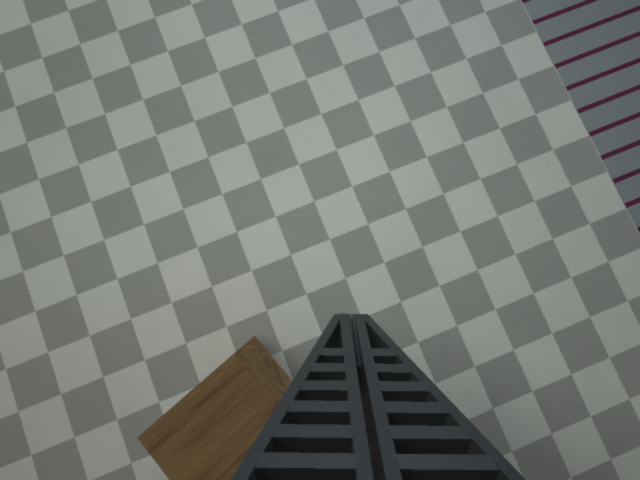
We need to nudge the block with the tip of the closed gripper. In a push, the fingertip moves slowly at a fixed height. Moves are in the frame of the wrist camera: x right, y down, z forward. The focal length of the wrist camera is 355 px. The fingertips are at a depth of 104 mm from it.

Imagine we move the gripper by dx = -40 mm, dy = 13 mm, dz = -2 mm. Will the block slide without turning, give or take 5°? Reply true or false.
false

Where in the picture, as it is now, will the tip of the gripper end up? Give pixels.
(213, 374)

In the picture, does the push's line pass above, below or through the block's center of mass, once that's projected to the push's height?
Above it
